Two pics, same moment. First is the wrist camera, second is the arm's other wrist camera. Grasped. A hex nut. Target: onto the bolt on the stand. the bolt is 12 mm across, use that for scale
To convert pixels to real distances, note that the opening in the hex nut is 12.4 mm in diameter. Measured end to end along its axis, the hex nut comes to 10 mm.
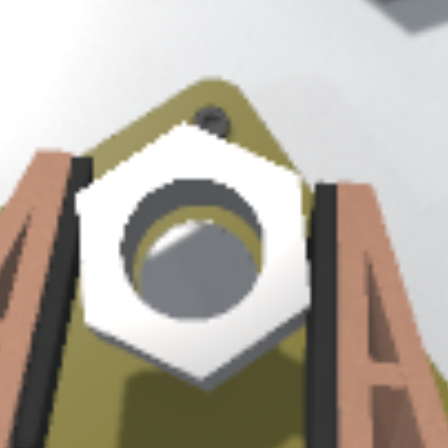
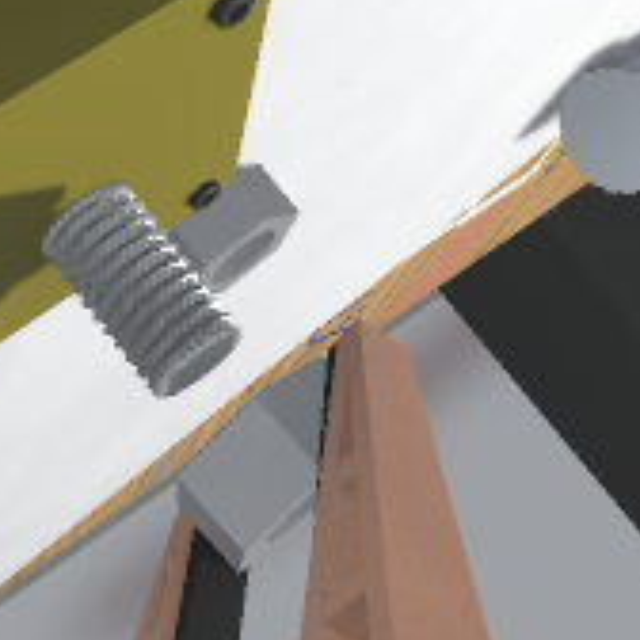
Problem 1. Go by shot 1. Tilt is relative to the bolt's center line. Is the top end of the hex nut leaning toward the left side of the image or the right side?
Left side
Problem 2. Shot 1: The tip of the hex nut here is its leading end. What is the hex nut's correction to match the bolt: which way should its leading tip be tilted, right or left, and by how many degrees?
Left, 5 degrees
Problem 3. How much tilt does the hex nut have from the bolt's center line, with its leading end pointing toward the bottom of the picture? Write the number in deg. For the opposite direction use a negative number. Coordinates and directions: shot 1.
1
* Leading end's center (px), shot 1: (200, 270)
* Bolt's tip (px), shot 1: (198, 279)
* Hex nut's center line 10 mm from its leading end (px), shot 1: (192, 248)
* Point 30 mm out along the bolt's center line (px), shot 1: (207, 210)
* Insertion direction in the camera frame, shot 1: [-0.02, 0.26, 0.97]
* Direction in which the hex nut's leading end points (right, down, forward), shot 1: [0.07, 0.26, 0.96]
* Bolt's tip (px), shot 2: (201, 366)
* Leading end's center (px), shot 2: (245, 429)
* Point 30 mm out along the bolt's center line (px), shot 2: (380, 594)
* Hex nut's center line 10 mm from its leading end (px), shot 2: (310, 500)
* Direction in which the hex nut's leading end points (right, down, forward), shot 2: [-0.67, -0.72, 0.19]
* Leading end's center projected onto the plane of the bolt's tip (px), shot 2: (197, 368)
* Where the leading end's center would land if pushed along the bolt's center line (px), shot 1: (198, 286)
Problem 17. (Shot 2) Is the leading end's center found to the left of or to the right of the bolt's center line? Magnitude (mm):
0.4 mm left
